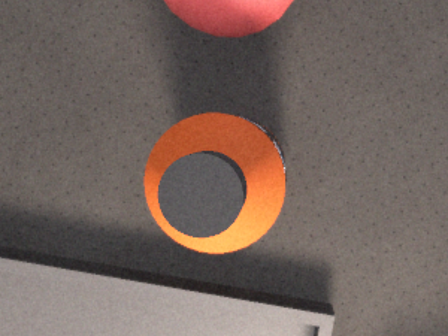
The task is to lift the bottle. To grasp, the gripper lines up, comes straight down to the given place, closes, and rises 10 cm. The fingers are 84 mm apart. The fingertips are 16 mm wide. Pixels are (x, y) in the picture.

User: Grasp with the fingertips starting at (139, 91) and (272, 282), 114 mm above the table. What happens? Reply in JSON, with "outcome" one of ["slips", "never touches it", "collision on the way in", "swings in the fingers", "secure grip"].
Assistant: {"outcome": "secure grip"}
